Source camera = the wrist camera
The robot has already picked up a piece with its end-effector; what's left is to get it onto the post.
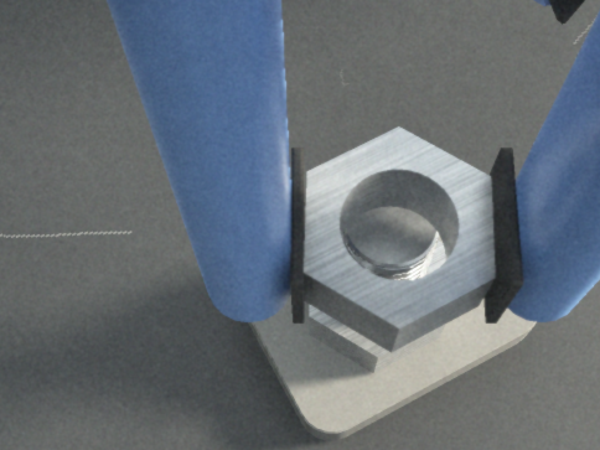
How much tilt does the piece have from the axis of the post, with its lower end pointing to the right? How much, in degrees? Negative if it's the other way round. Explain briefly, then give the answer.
Lower end at (391, 256)
10 mm back along its center line: (397, 233)
If it were straight, that would be at (397, 233)
The difference has a component of 0.0 px to the right
At about 7.17 px/mm, that's 0.0 / 7.17 = 0.0 mm
Its top leans asin(0.0 / 10) = 0° that way
=> 0
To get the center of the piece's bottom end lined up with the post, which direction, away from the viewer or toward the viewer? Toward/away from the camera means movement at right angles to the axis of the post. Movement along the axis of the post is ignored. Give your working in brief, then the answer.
Lower end at (391, 256), post at (391, 220)
Gap along the axis ≈ 4.4 mm
Pushed straight on, it lands at (389, 266)
Its miss has a component of 45.3 px toward the viewer
Scale that way ≈ 6.0 px/mm
Offset = 45.3 / 6.0 = 7.6 mm
=> away
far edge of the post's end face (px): (401, 179)
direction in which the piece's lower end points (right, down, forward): [0.00, 0.35, 0.94]
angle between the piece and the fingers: 0°
